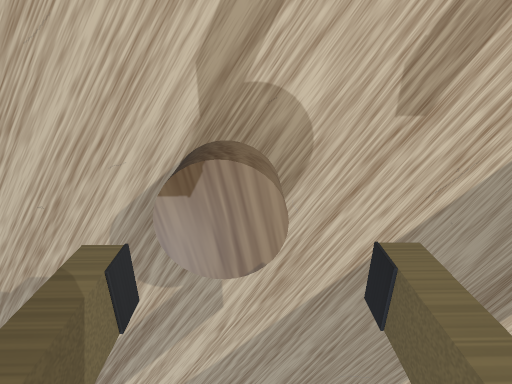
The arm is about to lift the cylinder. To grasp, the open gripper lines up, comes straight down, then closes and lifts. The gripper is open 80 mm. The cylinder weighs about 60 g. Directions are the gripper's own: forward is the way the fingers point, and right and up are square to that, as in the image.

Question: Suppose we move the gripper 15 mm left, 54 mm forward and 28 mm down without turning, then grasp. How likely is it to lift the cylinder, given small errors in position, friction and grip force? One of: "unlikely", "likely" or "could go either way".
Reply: could go either way
